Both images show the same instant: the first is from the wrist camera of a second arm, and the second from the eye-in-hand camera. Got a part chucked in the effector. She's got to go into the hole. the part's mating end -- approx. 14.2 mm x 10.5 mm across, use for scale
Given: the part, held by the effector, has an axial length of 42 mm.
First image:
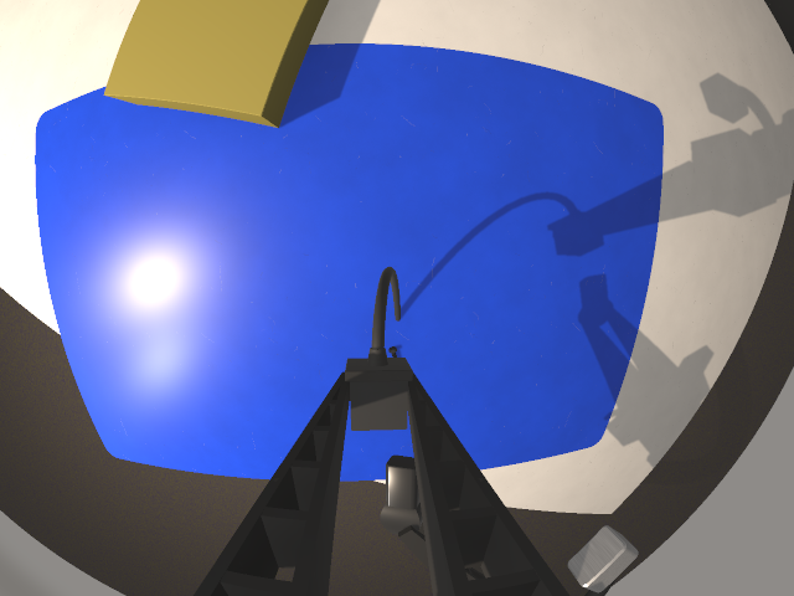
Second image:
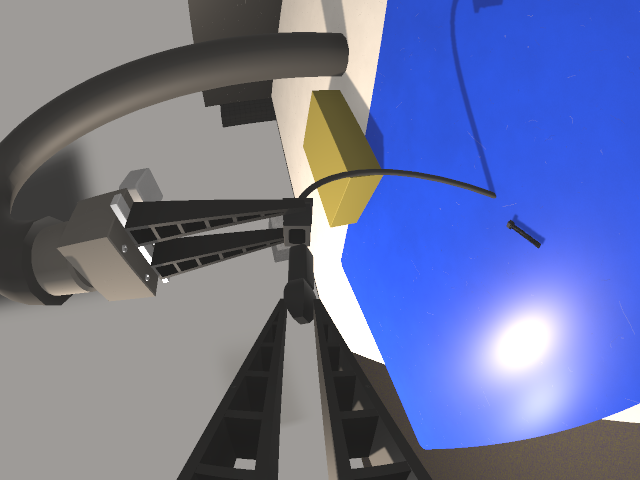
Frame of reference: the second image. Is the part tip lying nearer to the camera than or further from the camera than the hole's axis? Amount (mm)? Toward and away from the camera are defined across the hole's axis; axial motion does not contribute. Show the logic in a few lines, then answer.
The second image: tip at (301, 252), hole at (297, 236)
The first image: tip at (404, 461), hole at (378, 421)
Let g be the gap along the axis, d the offset away from the second image's camera, and s the offset to the right in the second image
s ≈ 2.6 mm
In the second image it looks 8.7 mm out along the axis: 0.76 g + 0.65 d - 0.01 s = 8.7
In the first image it looks 10.7 mm across the axis (right is positive): -1.0 d - 0.05 s = 10.7
Solving: g = 20.7 mm, d = -10.8 mm
Answer: 10.8 mm nearer

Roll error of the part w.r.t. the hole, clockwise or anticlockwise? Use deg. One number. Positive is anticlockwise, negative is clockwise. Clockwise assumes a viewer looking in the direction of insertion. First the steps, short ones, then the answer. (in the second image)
Across its tip, its midline runs from (293, 254) to (309, 250)
Matched to the hole, that would run from (292, 252) to (310, 252)
So it's rolled about 23° anticlockwise
Answer: 23

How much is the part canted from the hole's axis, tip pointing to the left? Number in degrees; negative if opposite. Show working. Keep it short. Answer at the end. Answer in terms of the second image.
Tip at (301, 252)
30 mm back along its center line: (301, 299)
If it were straight, that would be at (301, 299)
The difference has a component of 0.0 px to the left
At about 2.0 px/mm, that's 0.0 / 2.0 = 0.0 mm
Its rear end leans asin(0.0 / 30) = 0° that way
Answer: 0

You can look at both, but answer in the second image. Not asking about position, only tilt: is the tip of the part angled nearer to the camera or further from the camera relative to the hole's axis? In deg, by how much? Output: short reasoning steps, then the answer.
If it were straight, the part would be seen about 52° from end-on
It's seen about 52° from end-on
Its rear end leans 52 - 52 = 0°
Answer: 0 deg

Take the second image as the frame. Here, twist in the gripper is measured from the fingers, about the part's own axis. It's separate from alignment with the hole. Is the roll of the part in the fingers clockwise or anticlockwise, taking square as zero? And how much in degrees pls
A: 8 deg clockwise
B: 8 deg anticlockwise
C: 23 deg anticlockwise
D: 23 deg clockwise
C

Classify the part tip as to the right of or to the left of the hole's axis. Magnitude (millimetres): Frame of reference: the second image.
2.6 mm right

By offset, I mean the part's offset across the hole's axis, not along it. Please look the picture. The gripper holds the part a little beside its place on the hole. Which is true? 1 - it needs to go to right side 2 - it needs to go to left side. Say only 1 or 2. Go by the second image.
2
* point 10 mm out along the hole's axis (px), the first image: (378, 443)
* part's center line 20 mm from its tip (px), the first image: (403, 498)
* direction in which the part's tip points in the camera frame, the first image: [0.00, -1.00, -0.05]
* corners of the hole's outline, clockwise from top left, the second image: (288, 228), (305, 229), (305, 243), (288, 243)
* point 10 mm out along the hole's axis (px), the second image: (296, 248)
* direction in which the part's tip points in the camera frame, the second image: [-0.04, -0.77, 0.64]
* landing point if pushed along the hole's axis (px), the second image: (301, 225)
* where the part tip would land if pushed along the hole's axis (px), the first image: (404, 418)

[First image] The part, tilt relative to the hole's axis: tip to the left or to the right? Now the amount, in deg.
0 deg
